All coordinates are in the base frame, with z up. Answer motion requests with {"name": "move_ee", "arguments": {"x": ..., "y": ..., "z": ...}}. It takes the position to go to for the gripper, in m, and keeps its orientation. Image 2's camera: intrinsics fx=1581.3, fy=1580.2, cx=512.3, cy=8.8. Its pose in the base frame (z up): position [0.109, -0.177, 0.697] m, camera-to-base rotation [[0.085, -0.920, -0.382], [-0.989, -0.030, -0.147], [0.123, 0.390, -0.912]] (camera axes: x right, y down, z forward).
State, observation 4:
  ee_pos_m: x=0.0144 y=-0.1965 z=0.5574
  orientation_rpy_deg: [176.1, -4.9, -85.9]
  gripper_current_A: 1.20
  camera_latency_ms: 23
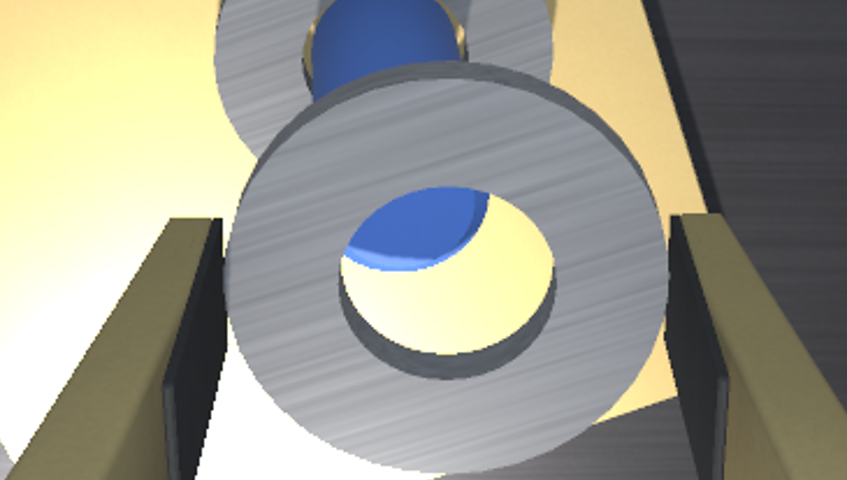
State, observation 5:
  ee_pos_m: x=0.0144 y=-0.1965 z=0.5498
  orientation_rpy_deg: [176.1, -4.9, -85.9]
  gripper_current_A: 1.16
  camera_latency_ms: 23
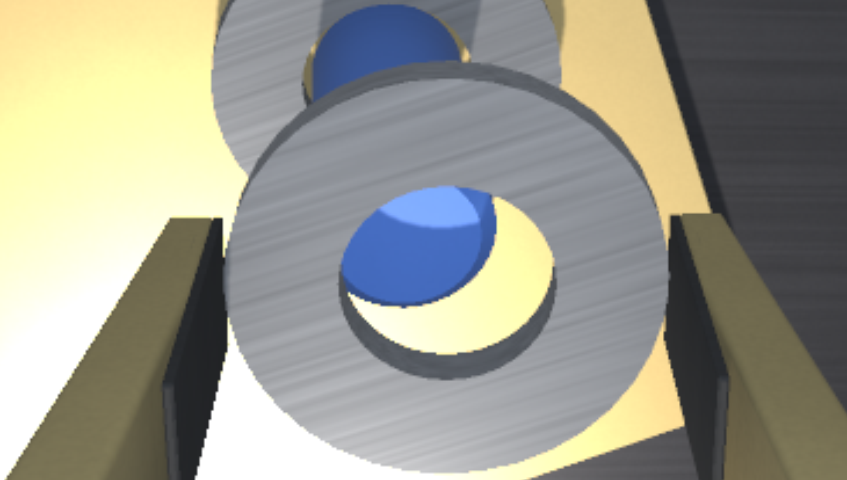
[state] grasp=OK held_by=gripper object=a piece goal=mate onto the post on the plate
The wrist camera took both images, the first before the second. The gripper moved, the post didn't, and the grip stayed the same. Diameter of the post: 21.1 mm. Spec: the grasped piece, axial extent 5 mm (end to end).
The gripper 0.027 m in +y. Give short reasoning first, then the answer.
Now at x=0.0144 y=-0.1965 z=0.5498
Move by x=0.0000 y=0.0270 z=0.0000
x: 0.0144 + 0.0000 = 0.0144
y: -0.1965 + 0.0270 = -0.1695
z: 0.5498 + 0.0000 = 0.5498
Final answer: {"name": "move_ee", "arguments": {"x": 0.0144, "y": -0.1695, "z": 0.5498}}
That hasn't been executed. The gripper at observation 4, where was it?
x=0.0144 y=-0.1965 z=0.5574
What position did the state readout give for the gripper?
x=0.0144 y=-0.1965 z=0.5498
